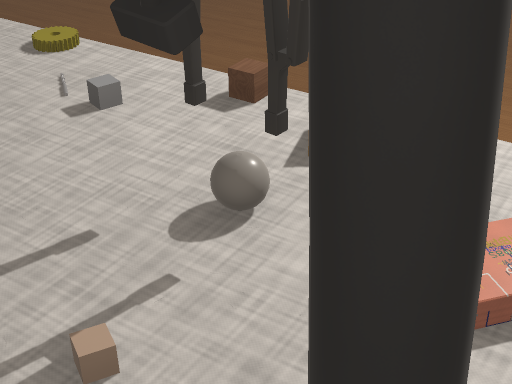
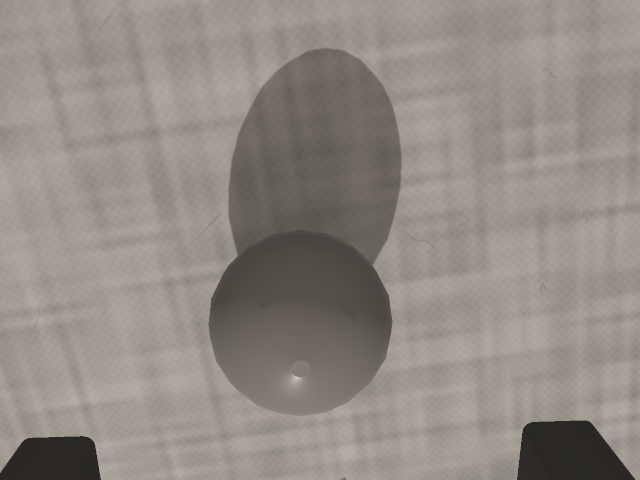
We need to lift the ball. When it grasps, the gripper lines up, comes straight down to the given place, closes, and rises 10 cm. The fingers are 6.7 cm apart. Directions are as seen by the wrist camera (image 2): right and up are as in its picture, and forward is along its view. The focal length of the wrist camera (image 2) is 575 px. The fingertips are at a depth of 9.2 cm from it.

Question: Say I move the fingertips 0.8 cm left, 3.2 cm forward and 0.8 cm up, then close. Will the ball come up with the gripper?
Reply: No
